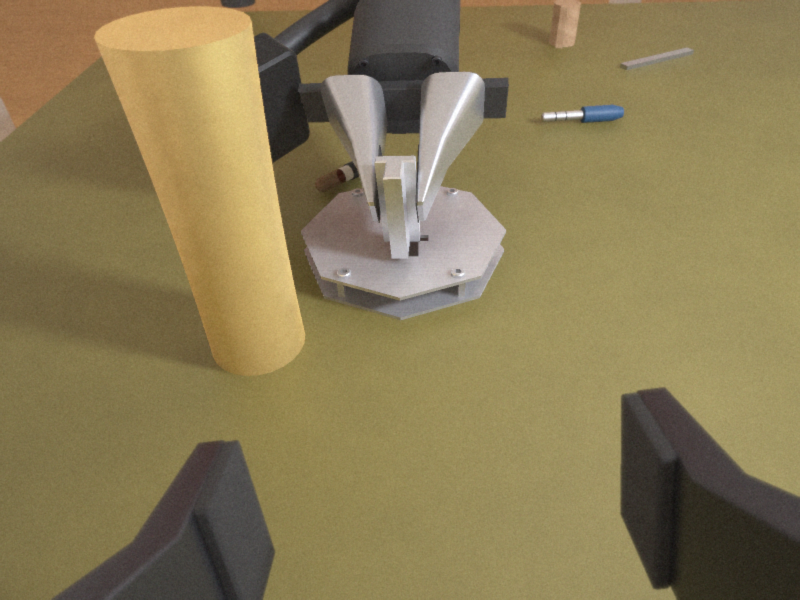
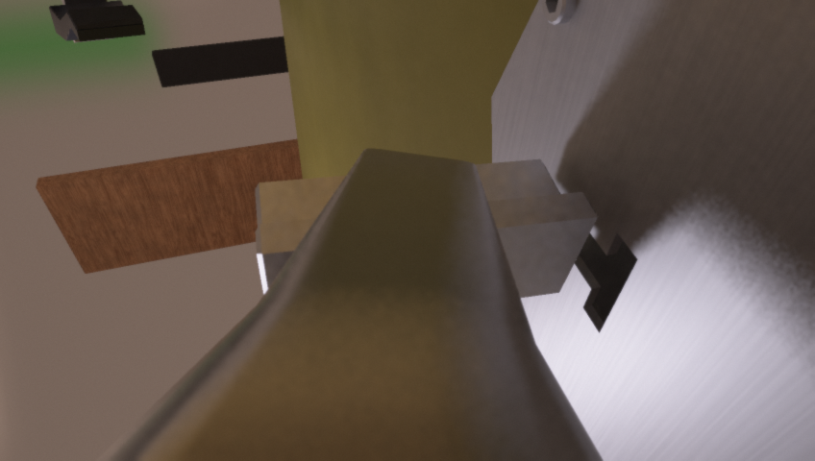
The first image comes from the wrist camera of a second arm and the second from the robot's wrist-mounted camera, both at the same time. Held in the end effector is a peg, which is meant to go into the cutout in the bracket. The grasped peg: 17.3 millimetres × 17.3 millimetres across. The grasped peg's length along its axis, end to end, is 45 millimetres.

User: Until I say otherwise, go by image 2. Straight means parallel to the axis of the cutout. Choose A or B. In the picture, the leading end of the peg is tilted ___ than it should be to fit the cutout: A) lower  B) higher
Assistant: A
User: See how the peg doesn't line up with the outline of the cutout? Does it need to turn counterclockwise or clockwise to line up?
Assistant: counterclockwise
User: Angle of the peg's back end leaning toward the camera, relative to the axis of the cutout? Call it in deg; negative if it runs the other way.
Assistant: -1
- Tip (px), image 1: (401, 247)
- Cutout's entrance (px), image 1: (410, 245)
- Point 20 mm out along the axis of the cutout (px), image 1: (409, 210)
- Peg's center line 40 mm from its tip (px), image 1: (394, 176)
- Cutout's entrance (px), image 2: (586, 255)
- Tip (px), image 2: (557, 214)
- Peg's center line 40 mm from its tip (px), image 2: (295, 242)
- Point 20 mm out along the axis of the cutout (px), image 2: (466, 282)
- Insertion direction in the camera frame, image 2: [0.96, -0.19, 0.23]
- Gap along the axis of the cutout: 3.0 mm
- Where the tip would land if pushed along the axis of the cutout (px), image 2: (575, 210)
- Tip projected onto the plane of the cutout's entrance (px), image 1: (401, 252)
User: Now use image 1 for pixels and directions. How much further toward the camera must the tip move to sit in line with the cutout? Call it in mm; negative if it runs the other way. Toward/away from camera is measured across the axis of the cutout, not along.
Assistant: -5.6
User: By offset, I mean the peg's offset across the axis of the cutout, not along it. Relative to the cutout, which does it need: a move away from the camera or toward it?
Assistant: away
